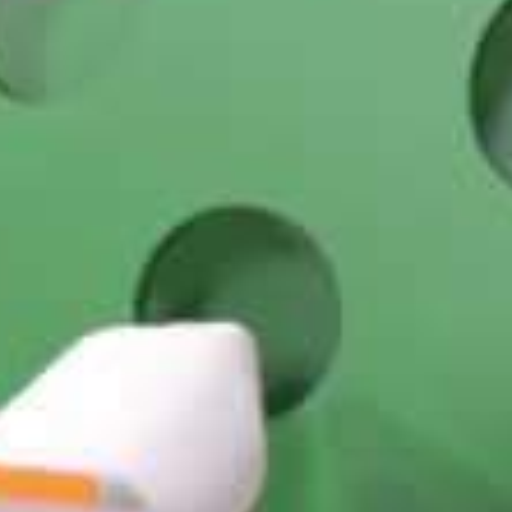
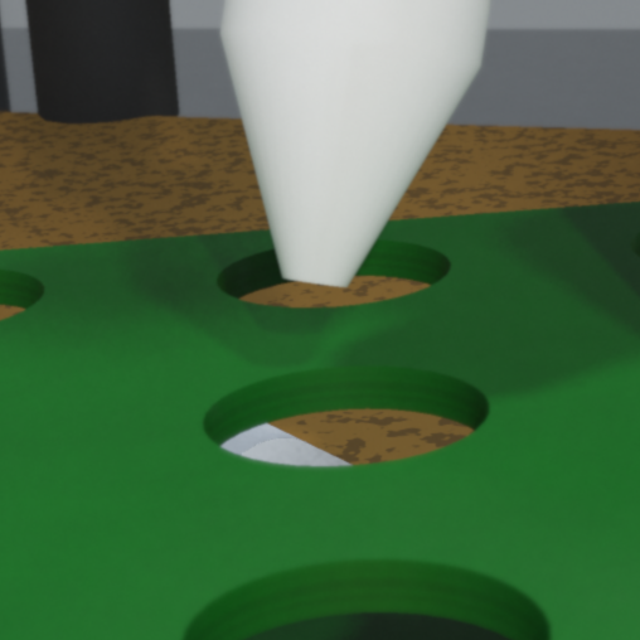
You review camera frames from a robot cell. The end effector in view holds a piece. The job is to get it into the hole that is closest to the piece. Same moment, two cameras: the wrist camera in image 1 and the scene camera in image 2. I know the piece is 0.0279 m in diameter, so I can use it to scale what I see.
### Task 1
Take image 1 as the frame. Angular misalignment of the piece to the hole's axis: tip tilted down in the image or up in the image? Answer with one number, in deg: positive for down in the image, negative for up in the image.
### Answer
-18.4

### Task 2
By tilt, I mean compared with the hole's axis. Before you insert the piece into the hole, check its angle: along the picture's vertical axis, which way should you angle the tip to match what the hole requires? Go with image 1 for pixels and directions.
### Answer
Down

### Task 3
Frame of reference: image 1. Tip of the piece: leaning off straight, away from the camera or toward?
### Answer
Toward

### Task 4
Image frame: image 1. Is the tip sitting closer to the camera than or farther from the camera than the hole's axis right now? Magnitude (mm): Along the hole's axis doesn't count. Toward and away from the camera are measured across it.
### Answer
Closer, 3.7 mm
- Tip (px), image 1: (231, 348)
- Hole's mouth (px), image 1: (233, 317)
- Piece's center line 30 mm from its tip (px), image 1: (134, 458)
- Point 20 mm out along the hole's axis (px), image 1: (179, 328)
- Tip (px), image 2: (315, 282)
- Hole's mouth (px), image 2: (344, 412)
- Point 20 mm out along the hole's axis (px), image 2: (332, 233)
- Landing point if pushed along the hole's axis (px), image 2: (323, 398)
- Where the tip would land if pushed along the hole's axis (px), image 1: (264, 339)

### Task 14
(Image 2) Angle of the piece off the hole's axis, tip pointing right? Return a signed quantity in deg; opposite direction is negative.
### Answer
-12.4

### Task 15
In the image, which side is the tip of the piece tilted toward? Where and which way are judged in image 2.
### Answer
Left

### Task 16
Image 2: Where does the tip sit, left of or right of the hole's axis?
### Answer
Left
